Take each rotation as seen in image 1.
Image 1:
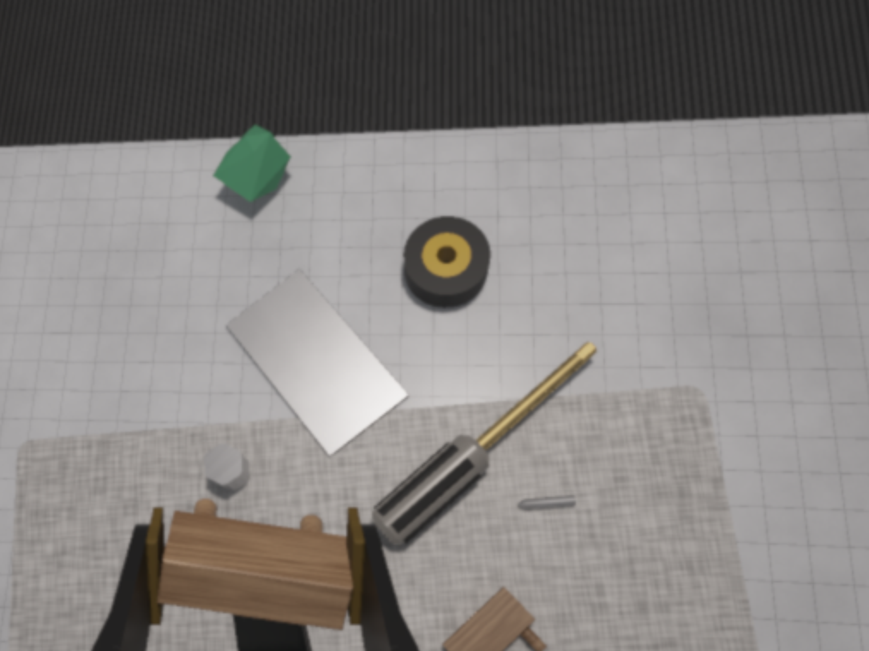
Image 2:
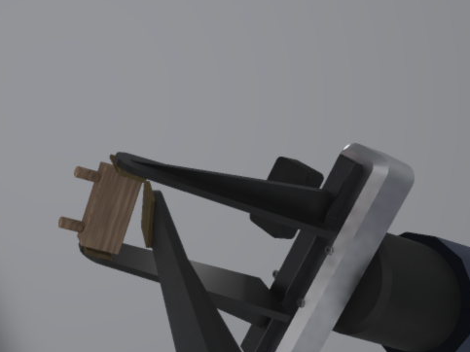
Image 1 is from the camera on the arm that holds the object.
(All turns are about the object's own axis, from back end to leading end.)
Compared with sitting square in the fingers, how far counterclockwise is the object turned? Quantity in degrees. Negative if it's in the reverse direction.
-9
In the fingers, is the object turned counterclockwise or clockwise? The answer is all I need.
clockwise
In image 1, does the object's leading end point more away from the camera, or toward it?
away
